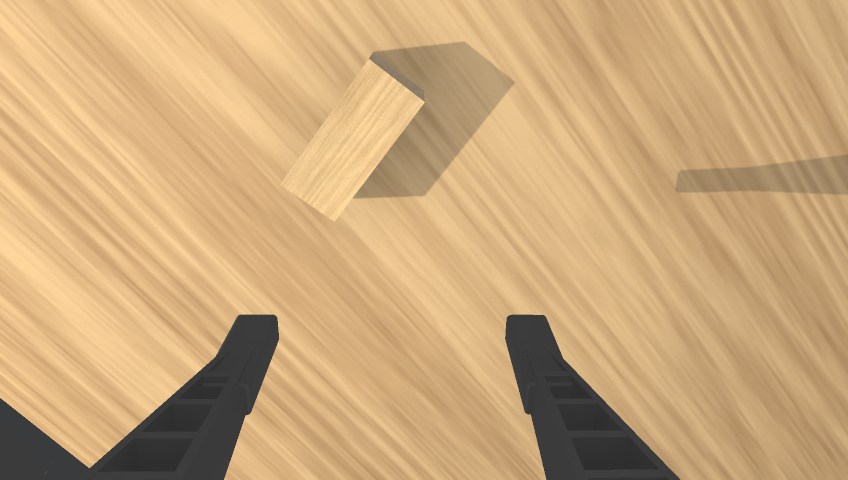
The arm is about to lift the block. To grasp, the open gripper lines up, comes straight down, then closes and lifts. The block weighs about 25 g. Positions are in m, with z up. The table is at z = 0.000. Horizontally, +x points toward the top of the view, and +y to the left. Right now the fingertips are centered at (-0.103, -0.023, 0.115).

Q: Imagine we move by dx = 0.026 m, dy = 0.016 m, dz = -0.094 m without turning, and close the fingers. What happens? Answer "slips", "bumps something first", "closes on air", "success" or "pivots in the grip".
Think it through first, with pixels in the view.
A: Open fingertips: (279, 147) and (432, 148)
Their height above the table: 0.021 m
Way in: clear.
The fingers overlap it by 0.008 m from their tips.
Width at the pads: 0.033 m
Once gripped, the pads press on it about 20° from head-on.
Weight: about 25 g
Center of mass: (354, 135), 0.003 m horizontally from the middle of where it's gripped
The pads can hold that.
Answer: success

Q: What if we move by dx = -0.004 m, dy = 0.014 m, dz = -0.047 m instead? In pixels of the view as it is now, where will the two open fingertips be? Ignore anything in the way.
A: (264, 268) and (442, 268)

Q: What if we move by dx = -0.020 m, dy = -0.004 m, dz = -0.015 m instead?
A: (308, 360) and (509, 360)

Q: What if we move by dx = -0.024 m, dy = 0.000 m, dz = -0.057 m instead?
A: (316, 308) and (480, 308)
